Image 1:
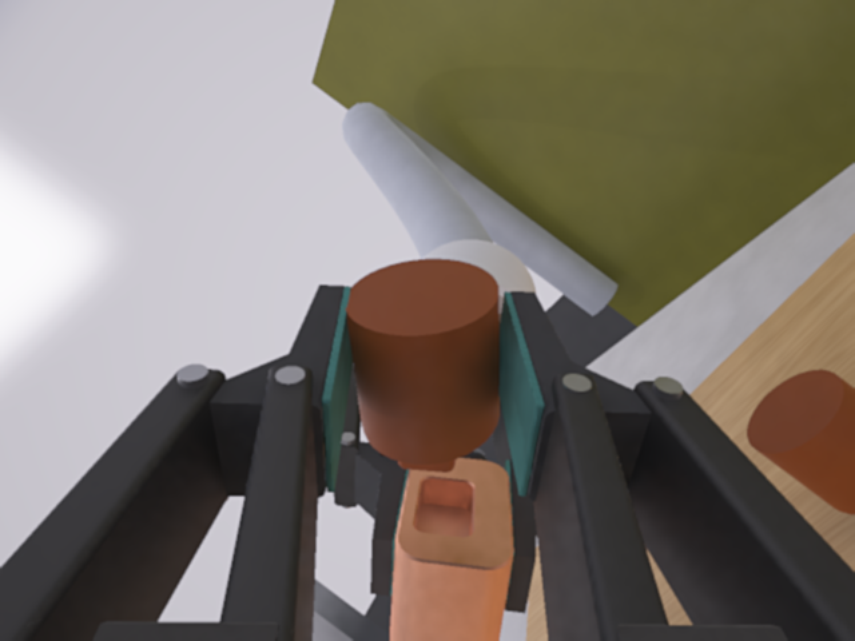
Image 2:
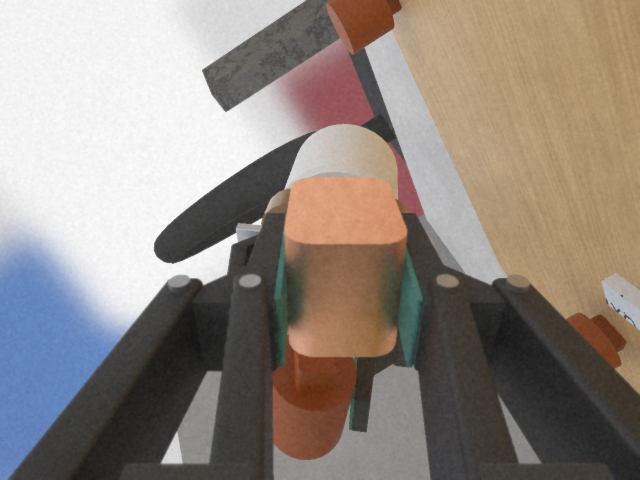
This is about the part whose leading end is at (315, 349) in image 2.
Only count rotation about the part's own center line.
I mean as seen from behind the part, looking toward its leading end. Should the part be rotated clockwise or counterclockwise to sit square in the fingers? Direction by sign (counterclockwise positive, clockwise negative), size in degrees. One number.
12
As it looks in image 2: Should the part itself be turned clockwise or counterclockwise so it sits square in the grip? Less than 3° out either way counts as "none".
clockwise
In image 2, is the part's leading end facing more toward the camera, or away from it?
toward
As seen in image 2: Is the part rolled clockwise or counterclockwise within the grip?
counterclockwise
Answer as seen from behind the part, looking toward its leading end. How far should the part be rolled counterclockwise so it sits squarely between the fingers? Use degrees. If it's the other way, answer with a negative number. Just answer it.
12
